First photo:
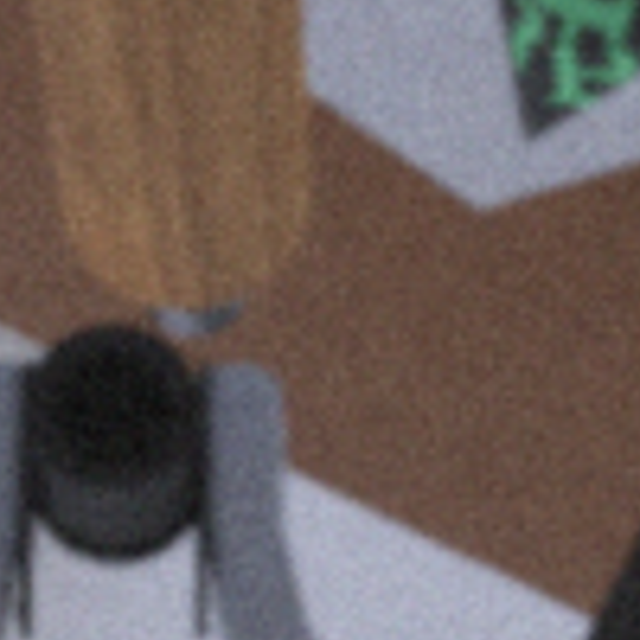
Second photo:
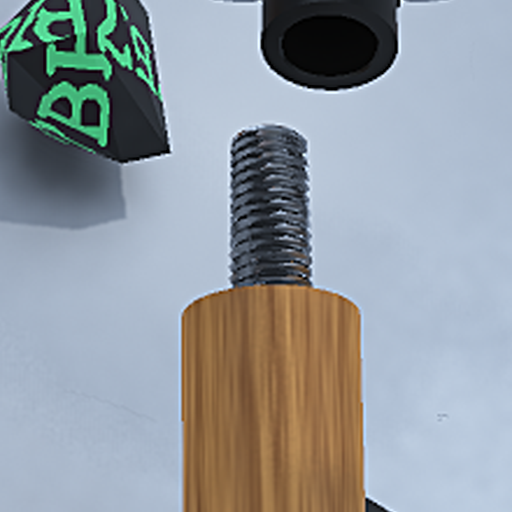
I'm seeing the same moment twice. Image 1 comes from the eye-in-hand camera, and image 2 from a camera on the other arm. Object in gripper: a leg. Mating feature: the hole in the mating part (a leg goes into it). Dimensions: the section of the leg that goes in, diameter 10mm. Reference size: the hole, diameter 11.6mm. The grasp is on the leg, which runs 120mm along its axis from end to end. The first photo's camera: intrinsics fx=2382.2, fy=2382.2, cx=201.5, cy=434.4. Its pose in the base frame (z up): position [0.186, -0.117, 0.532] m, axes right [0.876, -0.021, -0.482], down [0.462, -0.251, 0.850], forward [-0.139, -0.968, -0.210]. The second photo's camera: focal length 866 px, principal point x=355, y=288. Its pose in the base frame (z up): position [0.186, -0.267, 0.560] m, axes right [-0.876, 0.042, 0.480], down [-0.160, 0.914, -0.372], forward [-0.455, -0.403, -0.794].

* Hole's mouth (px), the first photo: x=111, y=405
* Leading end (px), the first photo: x=195, y=288
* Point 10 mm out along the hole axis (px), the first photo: x=109, y=375
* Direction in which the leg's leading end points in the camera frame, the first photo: [0.03, 0.28, 0.96]
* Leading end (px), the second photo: x=269, y=144
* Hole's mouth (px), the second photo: x=329, y=49
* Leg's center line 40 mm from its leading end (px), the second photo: x=273, y=458
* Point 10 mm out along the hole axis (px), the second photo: x=329, y=118
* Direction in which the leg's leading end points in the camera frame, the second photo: [-0.05, -0.93, 0.38]
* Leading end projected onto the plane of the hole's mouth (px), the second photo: x=271, y=95
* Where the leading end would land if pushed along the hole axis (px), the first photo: x=194, y=314

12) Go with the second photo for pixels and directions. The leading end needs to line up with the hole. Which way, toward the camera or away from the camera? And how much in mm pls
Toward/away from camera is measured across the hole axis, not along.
Toward, 9.8 mm

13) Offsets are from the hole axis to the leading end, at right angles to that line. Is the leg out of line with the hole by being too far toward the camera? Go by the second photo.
No

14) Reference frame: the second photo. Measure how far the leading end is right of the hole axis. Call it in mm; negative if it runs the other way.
-7.2

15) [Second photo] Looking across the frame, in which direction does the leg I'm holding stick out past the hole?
To the left.

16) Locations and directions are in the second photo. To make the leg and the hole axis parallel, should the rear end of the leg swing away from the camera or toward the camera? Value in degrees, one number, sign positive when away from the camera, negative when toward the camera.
-1

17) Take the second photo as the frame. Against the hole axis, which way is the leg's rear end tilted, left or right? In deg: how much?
Right, 2°

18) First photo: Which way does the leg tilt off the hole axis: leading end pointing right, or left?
Right

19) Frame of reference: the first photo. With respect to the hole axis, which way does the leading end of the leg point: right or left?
Right

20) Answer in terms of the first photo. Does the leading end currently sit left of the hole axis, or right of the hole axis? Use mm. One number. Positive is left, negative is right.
-8.2

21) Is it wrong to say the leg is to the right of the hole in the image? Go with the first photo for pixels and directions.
No

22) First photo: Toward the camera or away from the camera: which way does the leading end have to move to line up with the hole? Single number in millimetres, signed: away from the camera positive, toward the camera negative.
-9.0

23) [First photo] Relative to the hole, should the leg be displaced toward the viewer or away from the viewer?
Toward the viewer
